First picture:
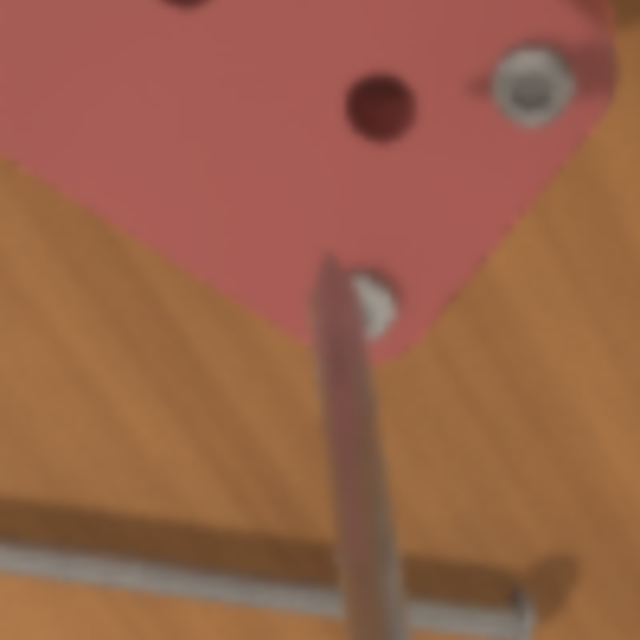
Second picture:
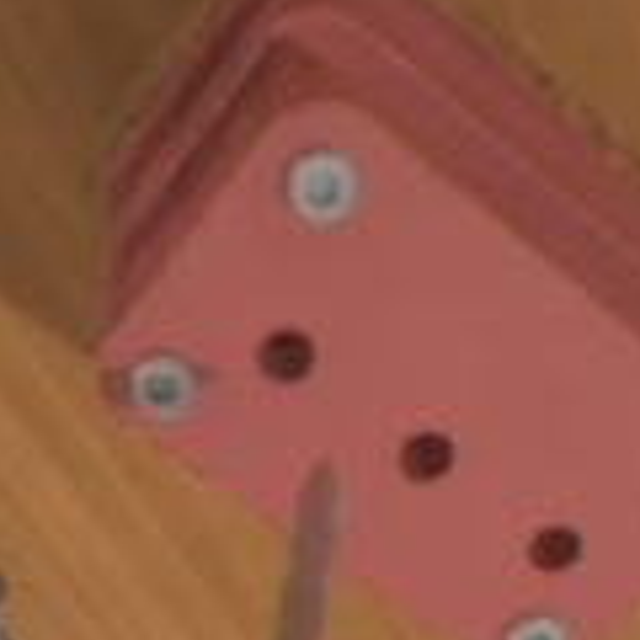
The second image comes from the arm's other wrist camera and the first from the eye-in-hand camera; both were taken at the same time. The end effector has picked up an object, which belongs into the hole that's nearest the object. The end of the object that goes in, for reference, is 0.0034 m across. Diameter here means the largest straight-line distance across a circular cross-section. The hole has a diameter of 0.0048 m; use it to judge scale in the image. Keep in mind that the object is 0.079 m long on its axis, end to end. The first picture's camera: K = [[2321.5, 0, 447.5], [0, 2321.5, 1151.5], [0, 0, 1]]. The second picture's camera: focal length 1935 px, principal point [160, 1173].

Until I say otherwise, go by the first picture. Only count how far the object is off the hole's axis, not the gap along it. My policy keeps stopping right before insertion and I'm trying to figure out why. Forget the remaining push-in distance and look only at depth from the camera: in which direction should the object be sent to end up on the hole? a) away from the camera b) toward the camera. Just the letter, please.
b
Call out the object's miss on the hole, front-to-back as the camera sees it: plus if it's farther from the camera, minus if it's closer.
+1 mm
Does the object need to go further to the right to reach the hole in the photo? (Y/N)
Y
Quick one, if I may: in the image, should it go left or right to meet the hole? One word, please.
right
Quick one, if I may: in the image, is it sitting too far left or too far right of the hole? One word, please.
left
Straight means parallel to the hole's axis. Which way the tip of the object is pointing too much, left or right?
It points too much to the left.
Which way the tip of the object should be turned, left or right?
It should be turned to the right.
